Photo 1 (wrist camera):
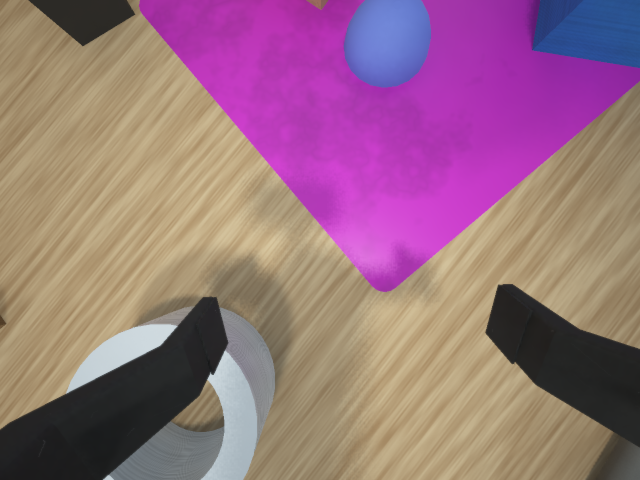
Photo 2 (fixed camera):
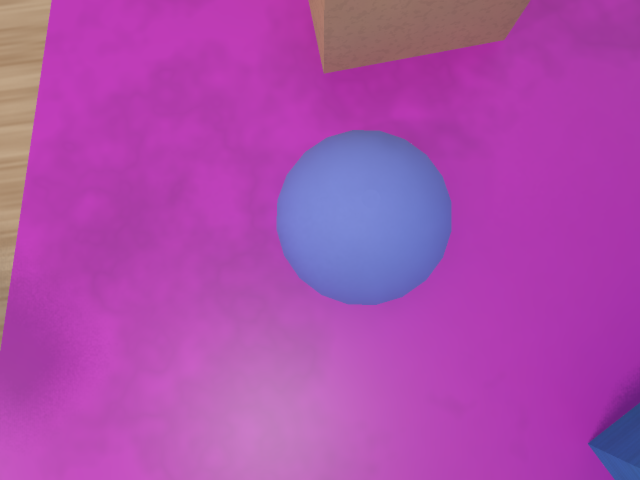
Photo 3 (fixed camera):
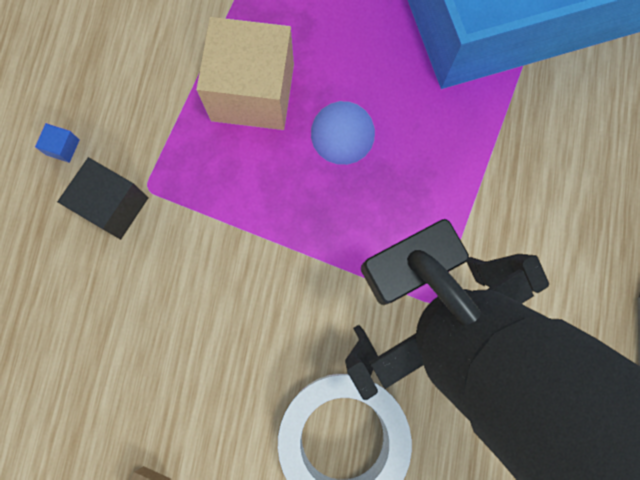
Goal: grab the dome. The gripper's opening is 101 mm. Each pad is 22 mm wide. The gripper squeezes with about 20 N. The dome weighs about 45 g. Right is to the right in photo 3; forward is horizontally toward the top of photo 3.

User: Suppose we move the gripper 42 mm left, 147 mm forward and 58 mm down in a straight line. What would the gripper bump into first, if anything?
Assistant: Nothing
